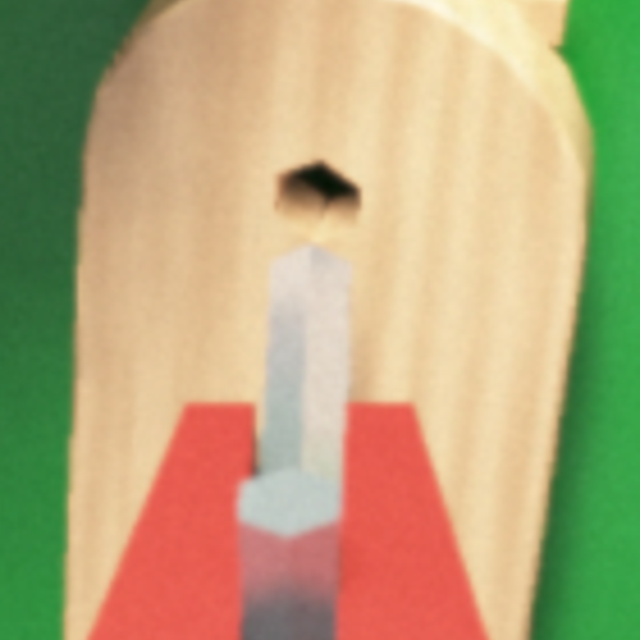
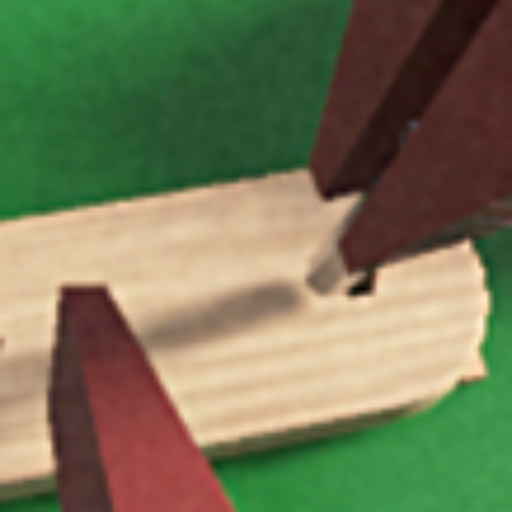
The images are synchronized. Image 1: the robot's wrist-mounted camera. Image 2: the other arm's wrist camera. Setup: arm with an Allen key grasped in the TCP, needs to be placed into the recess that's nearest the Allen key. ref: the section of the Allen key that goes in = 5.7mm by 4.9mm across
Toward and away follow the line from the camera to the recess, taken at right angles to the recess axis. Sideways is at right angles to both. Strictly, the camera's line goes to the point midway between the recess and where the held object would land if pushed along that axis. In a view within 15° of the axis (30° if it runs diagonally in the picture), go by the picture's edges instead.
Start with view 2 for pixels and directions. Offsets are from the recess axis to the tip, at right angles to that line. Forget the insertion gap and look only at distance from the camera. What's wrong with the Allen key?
Too close to the camera.
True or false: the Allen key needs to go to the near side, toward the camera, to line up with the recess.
False
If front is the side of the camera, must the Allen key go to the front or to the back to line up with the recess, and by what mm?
To the back, 3.0 mm.
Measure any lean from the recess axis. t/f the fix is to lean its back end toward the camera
false
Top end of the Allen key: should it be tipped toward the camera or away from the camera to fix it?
away
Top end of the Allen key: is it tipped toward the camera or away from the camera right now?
toward
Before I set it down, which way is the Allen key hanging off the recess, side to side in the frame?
Left
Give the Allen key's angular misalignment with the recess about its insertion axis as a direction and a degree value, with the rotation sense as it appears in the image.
anticlockwise 5 deg
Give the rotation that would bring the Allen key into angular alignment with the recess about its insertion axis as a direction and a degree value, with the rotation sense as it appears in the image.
clockwise 5 deg
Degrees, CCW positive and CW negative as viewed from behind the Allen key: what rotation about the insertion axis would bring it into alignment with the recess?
-5°
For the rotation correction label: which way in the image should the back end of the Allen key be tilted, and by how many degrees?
Left, 7°
